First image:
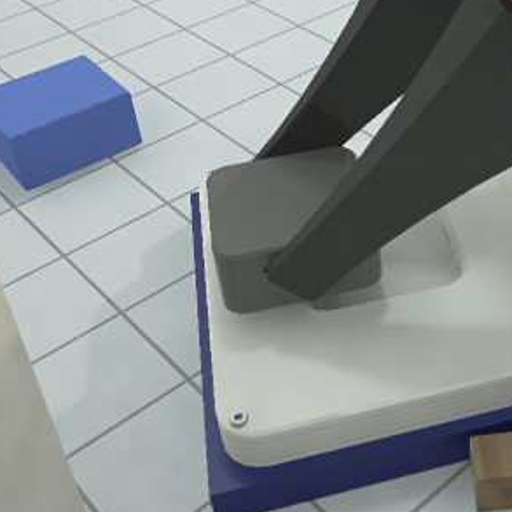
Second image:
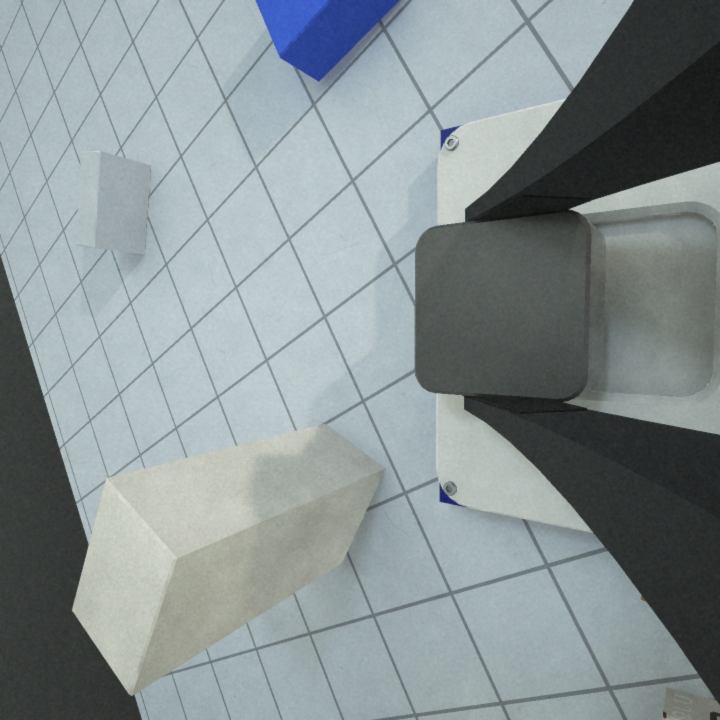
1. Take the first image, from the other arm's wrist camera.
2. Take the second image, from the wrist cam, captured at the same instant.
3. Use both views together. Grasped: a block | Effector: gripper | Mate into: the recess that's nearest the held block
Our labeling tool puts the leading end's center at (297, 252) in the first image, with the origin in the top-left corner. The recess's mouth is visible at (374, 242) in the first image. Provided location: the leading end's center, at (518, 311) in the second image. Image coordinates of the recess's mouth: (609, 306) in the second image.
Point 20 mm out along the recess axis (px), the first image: (368, 189)
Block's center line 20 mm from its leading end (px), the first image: (288, 197)
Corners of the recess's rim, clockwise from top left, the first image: (289, 212), (428, 186), (467, 276), (309, 310)
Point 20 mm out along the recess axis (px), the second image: (594, 304)
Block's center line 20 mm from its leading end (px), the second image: (493, 308)
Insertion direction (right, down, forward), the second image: [0.57, -0.05, 0.82]
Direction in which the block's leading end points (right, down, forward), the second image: [0.57, -0.04, 0.82]
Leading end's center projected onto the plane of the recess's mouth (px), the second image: (521, 311)
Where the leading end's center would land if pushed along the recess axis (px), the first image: (298, 259)
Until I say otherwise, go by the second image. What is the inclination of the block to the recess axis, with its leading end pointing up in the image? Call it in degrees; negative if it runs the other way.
-1
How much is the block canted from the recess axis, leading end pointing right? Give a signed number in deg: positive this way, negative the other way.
0
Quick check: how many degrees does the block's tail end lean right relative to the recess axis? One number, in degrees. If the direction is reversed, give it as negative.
0
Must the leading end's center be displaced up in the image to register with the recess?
Yes
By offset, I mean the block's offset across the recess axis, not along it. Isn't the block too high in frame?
No
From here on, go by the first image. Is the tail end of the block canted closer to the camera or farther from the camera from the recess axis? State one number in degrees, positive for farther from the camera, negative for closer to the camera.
1
